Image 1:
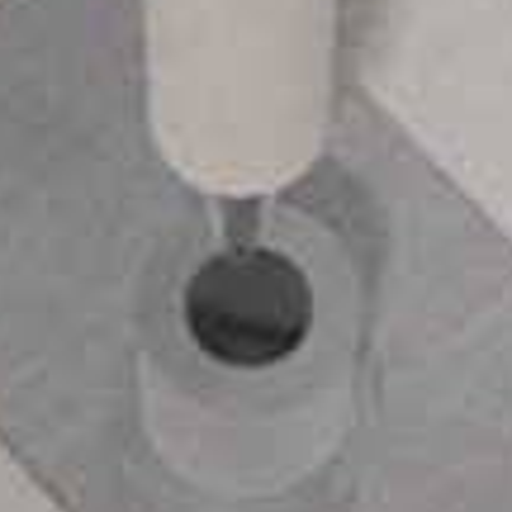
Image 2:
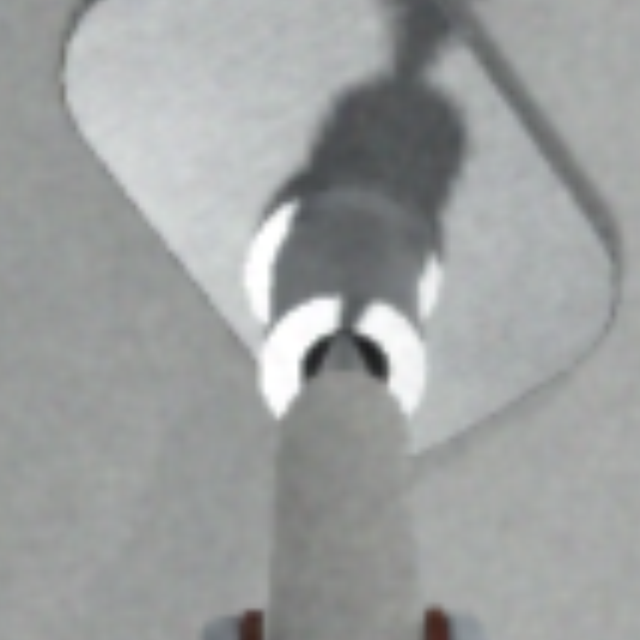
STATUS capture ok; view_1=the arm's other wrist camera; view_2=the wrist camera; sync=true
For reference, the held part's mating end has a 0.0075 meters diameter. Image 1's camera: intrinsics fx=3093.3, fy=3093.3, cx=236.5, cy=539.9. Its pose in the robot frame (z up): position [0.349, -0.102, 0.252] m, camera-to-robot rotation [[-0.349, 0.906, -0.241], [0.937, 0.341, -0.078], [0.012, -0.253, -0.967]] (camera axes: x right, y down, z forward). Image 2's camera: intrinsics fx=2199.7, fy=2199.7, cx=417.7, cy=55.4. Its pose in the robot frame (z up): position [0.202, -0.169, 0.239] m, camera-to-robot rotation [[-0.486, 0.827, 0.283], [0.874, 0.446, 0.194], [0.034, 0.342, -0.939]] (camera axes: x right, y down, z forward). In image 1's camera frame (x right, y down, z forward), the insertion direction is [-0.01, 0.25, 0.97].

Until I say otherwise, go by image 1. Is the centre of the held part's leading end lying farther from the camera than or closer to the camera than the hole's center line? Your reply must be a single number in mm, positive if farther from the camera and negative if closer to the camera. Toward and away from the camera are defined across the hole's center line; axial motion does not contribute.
+3.4

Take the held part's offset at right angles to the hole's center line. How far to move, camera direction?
3.4 mm toward the camera.

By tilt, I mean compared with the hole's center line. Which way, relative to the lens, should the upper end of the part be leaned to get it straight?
Toward the lens

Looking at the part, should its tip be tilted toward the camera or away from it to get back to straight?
away

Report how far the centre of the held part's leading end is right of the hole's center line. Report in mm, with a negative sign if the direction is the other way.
-0.7

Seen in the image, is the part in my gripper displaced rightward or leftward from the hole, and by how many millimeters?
Leftward, 0.7 mm
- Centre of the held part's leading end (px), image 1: (239, 256)
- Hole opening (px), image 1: (249, 306)
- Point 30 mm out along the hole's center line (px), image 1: (257, 133)
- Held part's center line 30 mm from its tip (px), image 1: (240, 33)
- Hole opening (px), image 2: (344, 370)
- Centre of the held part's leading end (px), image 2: (342, 338)
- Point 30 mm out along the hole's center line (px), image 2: (345, 551)
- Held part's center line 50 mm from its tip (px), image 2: (344, 612)
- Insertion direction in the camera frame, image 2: [-0.03, -0.34, 0.94]
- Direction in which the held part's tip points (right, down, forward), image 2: [-0.04, -0.26, 0.97]
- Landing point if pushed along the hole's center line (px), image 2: (342, 337)
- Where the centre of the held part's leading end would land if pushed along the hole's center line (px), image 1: (239, 258)

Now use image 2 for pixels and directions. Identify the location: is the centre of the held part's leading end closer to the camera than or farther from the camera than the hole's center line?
Closer

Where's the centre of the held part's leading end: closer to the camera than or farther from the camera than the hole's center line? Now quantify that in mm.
Closer, 3.4 mm
